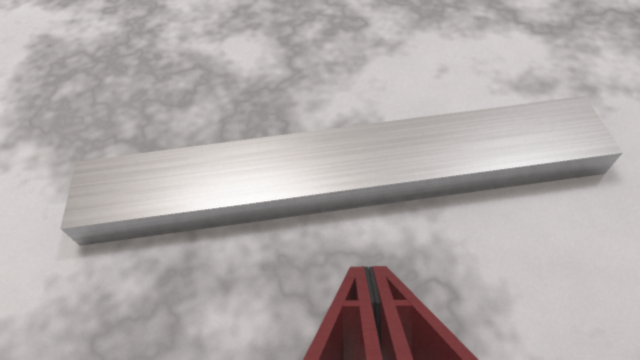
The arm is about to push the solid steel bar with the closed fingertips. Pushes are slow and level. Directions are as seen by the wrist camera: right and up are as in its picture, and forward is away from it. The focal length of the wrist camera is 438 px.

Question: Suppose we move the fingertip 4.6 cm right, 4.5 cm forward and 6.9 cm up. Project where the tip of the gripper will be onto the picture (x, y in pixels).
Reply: (463, 102)

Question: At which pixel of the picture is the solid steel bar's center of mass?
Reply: (342, 167)

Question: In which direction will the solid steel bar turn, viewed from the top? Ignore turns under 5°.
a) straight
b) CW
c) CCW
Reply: c

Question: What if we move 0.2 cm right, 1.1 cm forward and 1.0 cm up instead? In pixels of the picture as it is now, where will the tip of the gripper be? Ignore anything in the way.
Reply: (371, 252)

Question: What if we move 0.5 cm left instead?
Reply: (353, 287)

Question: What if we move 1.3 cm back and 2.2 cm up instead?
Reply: (373, 223)
